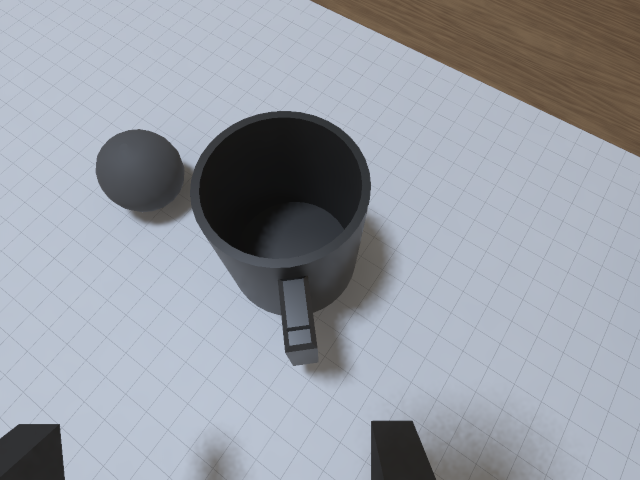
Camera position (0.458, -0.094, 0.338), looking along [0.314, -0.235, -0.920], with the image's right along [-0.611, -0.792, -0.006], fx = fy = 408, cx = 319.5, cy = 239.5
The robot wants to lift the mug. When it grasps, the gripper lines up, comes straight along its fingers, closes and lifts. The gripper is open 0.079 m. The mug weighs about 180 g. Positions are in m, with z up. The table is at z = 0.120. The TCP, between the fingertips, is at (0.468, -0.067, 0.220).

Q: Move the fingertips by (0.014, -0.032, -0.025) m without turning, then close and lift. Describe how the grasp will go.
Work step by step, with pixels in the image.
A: Open fingertips: (177, 345) and (406, 343)
Their height above the table: 0.075 m
Way in: clear.
Between the pads: nothing. They close 0.007 m short of it.
Answer: The fingers miss it, and close on air.
